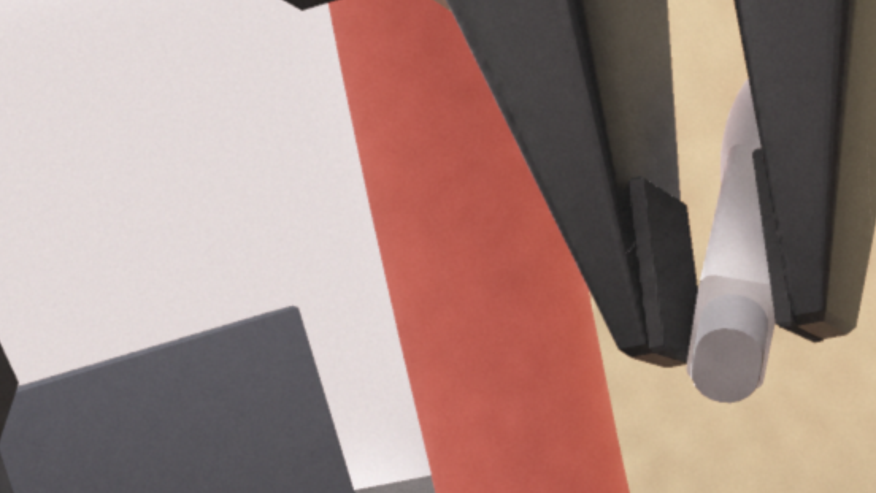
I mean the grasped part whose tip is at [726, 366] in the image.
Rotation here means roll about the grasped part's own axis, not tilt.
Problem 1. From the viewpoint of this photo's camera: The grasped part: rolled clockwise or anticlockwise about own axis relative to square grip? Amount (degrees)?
clockwise, 26 degrees
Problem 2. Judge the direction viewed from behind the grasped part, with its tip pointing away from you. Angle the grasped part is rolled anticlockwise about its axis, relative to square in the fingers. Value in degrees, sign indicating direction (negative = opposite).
26
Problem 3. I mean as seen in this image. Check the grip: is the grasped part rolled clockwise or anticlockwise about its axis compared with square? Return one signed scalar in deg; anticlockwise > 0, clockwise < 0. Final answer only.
-26
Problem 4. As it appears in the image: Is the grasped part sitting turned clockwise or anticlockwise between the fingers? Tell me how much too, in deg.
clockwise, 26 degrees
